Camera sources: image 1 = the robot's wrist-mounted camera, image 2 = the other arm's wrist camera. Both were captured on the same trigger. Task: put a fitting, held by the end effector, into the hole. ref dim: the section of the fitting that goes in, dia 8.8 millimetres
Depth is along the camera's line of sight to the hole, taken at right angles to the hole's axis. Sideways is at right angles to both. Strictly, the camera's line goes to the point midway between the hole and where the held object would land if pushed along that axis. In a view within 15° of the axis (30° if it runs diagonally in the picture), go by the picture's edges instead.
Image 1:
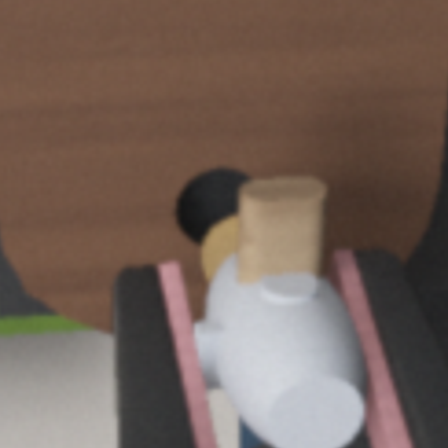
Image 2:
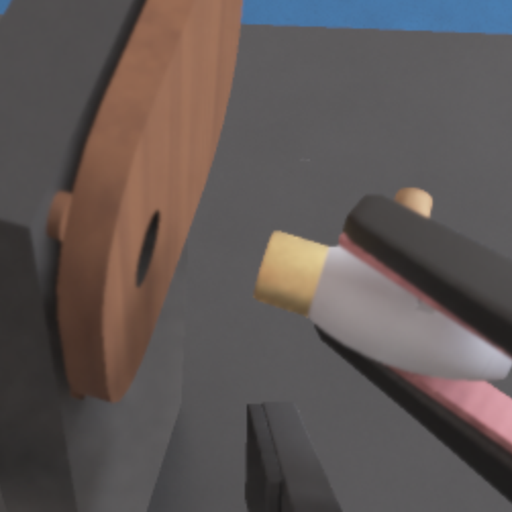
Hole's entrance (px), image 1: (219, 208)
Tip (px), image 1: (242, 250)
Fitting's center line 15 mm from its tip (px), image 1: (275, 327)
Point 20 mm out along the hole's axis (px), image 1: (254, 294)
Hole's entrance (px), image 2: (147, 248)
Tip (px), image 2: (263, 264)
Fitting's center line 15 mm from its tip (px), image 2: (386, 303)
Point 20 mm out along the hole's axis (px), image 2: (307, 291)
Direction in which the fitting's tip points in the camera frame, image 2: [-0.93, -0.29, 0.22]
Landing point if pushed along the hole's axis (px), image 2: (152, 235)
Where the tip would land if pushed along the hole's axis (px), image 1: (217, 192)
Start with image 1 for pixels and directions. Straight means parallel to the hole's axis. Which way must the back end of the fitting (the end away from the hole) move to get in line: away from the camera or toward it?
Toward it
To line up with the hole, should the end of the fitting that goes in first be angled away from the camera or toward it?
away
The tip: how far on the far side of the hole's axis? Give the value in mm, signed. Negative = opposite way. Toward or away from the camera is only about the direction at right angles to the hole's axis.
-1.9
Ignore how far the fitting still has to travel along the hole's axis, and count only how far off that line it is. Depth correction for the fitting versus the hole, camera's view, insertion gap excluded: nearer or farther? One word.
farther
